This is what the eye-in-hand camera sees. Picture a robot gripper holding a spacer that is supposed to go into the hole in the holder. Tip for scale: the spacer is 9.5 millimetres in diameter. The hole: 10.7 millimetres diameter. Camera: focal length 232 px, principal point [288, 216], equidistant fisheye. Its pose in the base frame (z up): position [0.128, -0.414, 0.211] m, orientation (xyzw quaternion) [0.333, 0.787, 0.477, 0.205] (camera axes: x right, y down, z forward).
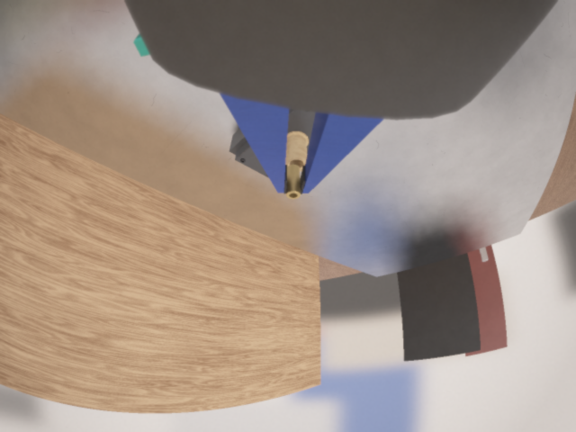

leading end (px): [293, 168]
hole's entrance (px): [296, 165]
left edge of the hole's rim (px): [289, 165]
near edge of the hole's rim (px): [296, 160]
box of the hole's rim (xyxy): [289, 160, 303, 169]
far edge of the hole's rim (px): [296, 169]
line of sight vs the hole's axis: 50°
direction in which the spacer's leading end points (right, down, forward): [0.01, -0.88, 0.47]
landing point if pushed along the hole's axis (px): [293, 160]
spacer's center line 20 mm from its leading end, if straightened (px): [293, 192]
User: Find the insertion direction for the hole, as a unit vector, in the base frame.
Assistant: [0.00, 0.00, -1.00]
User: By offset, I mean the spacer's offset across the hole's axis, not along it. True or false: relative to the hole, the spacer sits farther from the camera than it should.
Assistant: False
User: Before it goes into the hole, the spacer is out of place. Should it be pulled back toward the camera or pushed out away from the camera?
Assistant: Pushed out
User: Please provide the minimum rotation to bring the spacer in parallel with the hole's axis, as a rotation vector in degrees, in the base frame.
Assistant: [0, 0, 0]
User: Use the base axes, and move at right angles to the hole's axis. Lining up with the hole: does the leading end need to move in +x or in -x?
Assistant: +x
